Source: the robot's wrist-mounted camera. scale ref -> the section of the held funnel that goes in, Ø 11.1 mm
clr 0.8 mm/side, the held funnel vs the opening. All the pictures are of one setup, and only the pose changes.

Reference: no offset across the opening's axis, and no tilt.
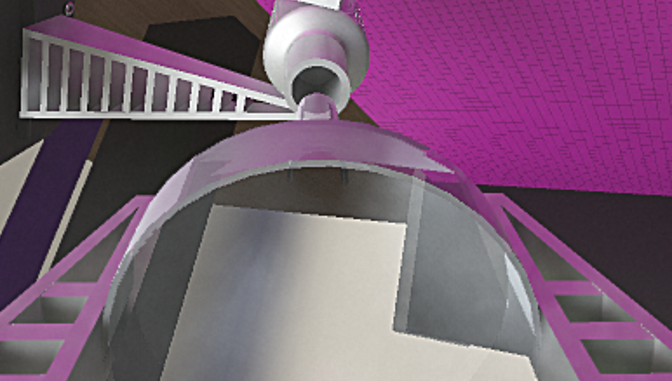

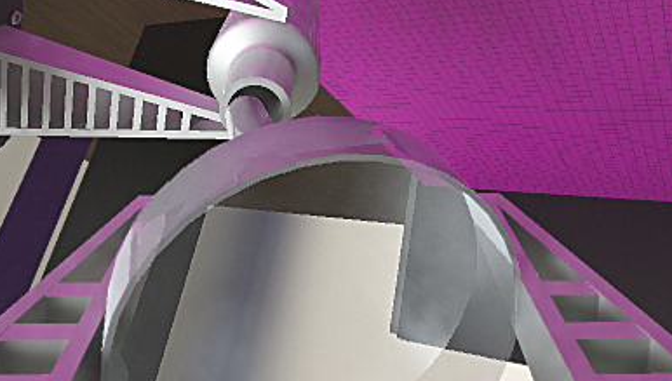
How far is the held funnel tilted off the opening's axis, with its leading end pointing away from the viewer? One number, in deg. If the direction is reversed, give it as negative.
4
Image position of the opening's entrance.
[255, 110]

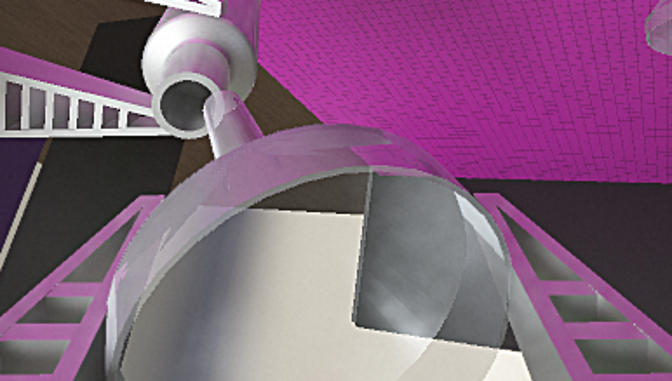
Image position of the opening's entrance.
[188, 106]

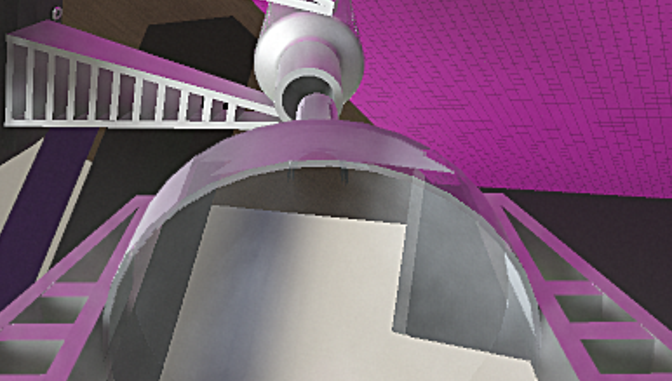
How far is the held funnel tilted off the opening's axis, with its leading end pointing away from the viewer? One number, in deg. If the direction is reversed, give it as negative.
0
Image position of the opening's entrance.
[308, 100]

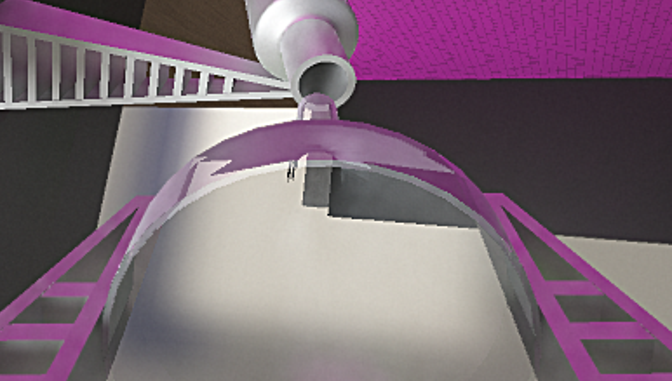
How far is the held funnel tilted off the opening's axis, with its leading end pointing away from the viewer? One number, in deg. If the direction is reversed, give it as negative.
13
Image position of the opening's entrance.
[323, 83]

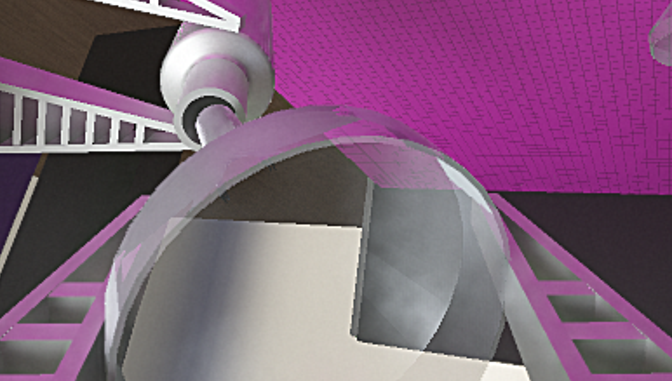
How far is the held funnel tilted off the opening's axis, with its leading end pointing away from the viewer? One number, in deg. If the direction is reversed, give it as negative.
5
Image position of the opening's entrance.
[209, 121]

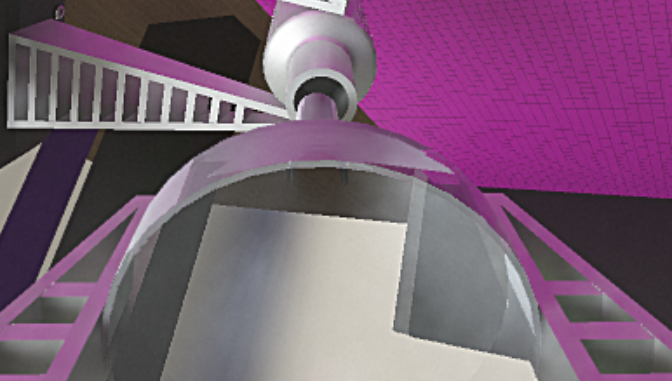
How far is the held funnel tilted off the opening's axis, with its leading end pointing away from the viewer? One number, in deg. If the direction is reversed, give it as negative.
0
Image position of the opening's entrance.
[321, 102]
